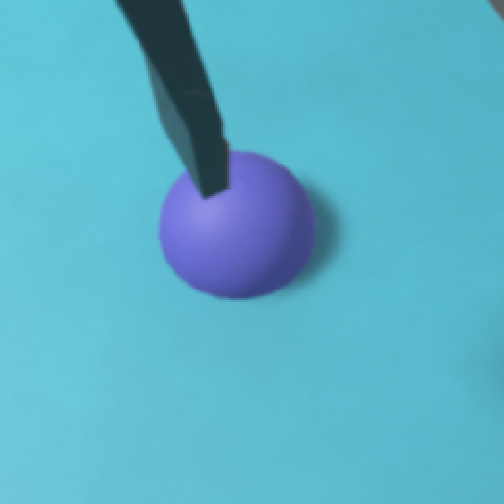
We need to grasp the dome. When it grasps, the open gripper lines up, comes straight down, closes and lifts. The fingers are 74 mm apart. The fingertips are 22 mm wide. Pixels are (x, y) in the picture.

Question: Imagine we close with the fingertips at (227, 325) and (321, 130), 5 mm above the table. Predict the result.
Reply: It's held firmly, and lifts cleanly.
